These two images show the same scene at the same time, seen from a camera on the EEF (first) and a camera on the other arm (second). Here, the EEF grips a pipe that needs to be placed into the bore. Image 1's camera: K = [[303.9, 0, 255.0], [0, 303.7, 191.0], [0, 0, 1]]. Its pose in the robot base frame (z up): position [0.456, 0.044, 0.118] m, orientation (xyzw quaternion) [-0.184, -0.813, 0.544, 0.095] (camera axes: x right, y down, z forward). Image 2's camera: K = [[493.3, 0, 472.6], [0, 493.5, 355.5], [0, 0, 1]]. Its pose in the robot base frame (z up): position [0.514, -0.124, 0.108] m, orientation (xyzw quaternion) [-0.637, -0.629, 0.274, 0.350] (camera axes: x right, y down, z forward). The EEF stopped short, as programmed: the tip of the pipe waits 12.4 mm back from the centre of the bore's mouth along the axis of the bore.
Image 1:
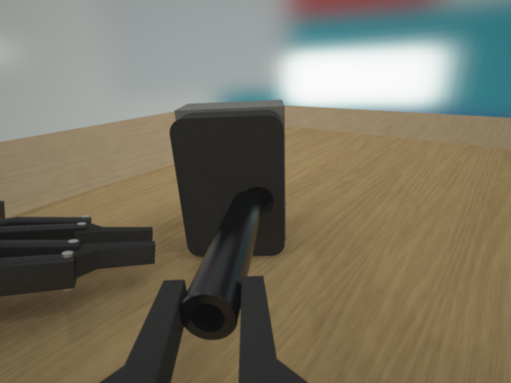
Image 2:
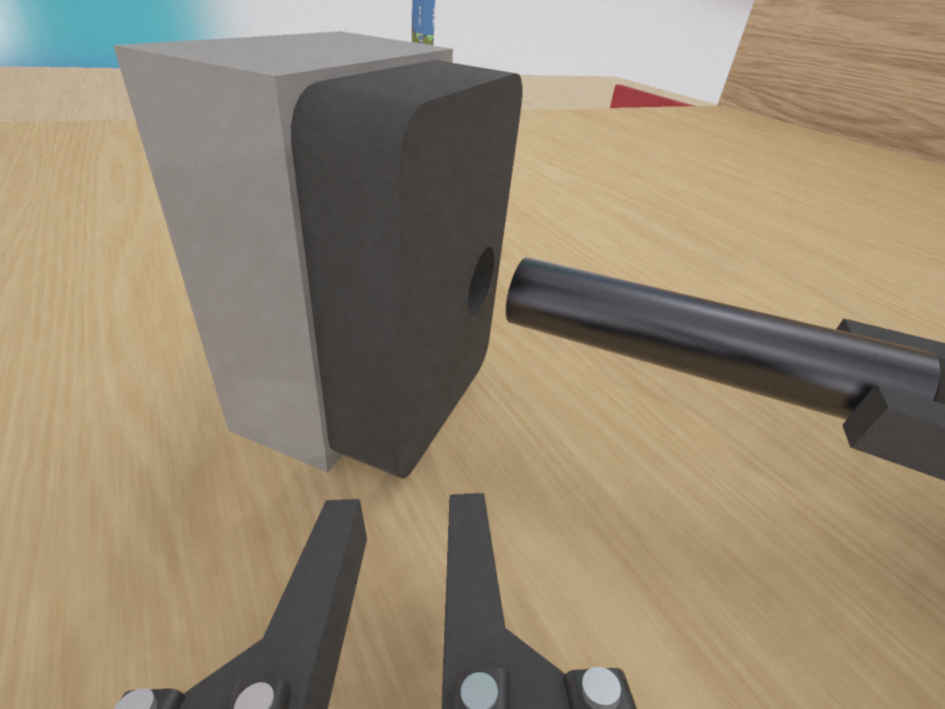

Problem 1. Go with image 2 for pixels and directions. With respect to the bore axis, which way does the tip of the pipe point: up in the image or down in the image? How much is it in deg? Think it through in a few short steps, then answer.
Tip at (519, 290)
50 mm back along its center line: (722, 343)
If it were straight, that would be at (718, 346)
The difference has a component of 3.6 px up in the image
At about 4.37 px/mm, that's 3.6 / 4.37 = 0.8 mm
Its back end leans asin(0.8 / 50) = 1° that way, so its tip points down in the image
=> 1° down

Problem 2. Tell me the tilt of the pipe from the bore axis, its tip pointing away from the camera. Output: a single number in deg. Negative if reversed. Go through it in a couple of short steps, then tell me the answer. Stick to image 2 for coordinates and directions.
If it were straight, the pipe would be seen about 78° from end-on
It's seen about 73° from end-on
Its back end leans 78 - 73 = 5° closer to the camera, so its tip points farther from the camera
=> +5

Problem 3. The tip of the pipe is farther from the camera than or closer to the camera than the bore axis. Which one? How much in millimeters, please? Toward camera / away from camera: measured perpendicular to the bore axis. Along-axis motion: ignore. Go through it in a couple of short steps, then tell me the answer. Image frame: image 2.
Image 2: tip at (519, 290), bore at (481, 281)
Image 1: tip at (247, 205), bore at (257, 202)
Let g be the gap along the axis, d the offset away from image 2's camera, and s the offset downward in image 2
s ≈ -0.5 mm
In image 2 it looks 10.1 mm out along the axis: 0.96 g + 0.28 d = 10.1
In image 1 it looks -5.7 mm across the axis (right is positive): 0.91 d - 0.41 s = -5.7
Solving: g = 12.4 mm, d = -6.5 mm
=> 6.5 mm closer

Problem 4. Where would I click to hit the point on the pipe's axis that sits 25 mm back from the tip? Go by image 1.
(240, 225)

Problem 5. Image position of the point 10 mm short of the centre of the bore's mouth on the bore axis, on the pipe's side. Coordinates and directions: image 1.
(257, 209)

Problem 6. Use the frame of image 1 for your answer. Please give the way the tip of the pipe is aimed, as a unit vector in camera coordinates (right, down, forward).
[0.11, -0.34, 0.94]

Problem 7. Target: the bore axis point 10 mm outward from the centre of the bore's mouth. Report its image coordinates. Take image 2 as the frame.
(515, 291)

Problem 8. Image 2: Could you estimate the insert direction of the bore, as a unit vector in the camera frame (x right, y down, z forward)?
[-0.92, -0.30, 0.25]

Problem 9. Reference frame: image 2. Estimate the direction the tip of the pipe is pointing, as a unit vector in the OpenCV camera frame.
[-0.89, -0.29, 0.34]

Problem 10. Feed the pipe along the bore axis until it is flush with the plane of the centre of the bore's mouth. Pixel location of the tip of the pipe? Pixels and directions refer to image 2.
(475, 278)

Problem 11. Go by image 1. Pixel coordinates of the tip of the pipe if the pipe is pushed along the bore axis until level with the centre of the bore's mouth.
(248, 196)
